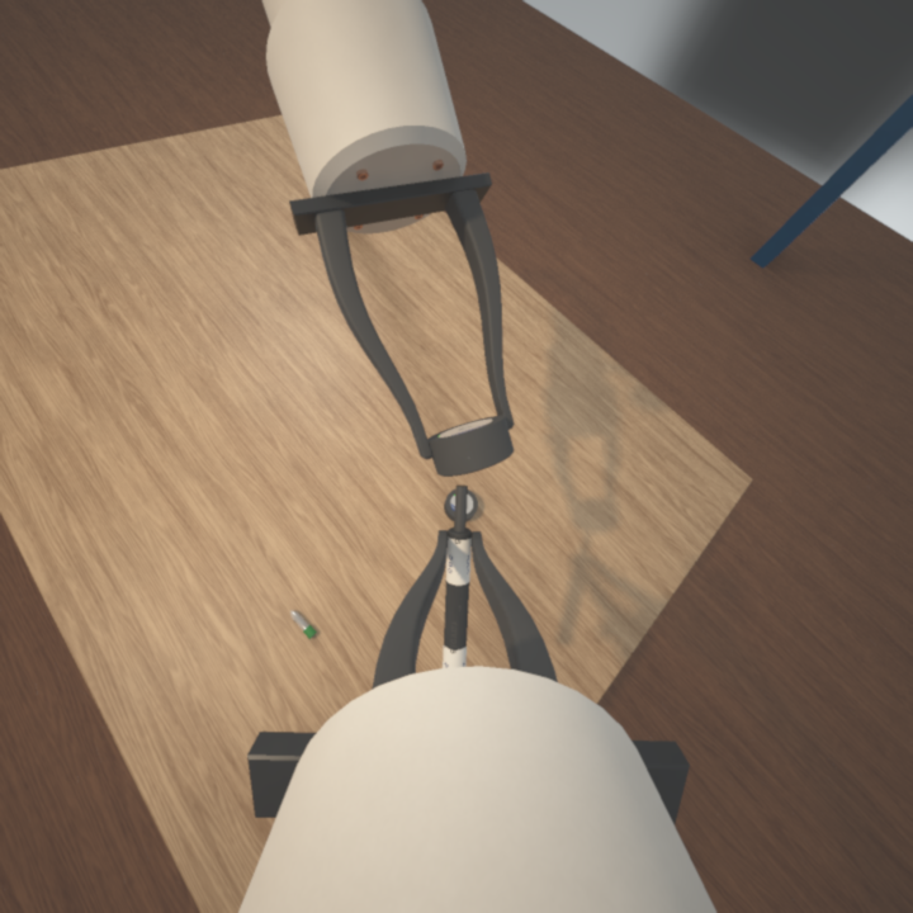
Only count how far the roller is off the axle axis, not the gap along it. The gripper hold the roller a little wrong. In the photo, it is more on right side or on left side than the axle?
Right side
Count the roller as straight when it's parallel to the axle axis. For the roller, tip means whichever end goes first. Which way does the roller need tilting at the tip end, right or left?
Left
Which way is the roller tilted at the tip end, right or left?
Right
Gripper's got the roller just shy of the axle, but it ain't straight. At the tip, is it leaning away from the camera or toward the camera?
Away
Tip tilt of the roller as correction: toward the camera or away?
As correction, the tip should be tilted 6° toward the camera.
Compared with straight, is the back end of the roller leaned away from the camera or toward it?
Toward the camera
